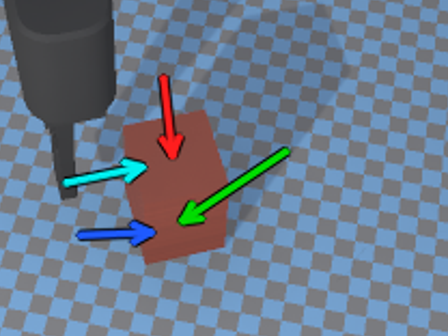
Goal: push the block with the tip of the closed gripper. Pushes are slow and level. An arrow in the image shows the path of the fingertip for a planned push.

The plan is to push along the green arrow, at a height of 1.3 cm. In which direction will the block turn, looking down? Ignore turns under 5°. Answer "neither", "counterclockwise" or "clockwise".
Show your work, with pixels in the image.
The push goes from (286, 151) to (182, 220).
In the image, it goes mostly left.
The center of mass is at (174, 187). Projected to the push's height, it's at (174, 201).
The push's line passes below the center of mass.
Pushing left, below the center of mass, turns it clockwise.
Answer: clockwise
